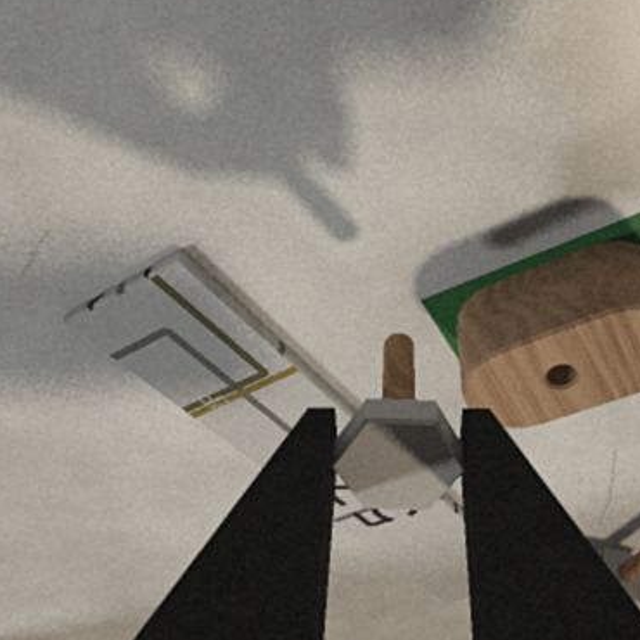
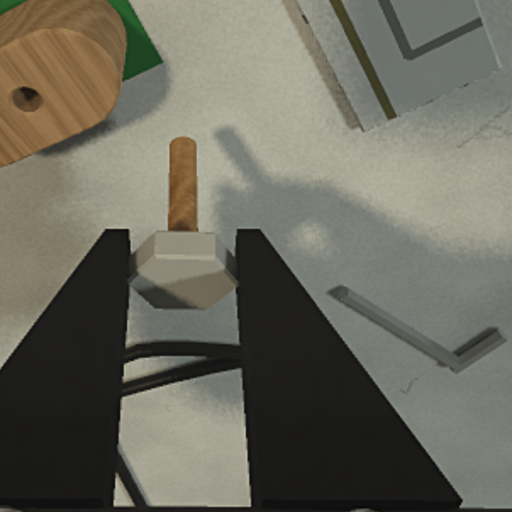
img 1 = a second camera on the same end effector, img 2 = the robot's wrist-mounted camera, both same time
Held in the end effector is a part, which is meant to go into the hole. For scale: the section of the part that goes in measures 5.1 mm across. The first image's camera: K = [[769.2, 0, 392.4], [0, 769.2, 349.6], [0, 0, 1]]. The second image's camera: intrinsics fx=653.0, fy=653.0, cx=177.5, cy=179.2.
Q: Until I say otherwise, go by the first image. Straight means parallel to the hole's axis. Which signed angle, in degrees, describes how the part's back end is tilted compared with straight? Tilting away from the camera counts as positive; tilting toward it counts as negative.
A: -10.1°
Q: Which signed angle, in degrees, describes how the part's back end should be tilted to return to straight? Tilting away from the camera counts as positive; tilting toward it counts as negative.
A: +10.1°
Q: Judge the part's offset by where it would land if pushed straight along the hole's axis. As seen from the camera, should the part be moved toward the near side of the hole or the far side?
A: far
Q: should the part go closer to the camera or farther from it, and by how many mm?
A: farther from the camera, 12.8 mm
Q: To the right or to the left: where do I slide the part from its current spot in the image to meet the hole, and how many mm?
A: To the right, 26.8 mm
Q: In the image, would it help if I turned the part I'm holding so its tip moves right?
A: Yes
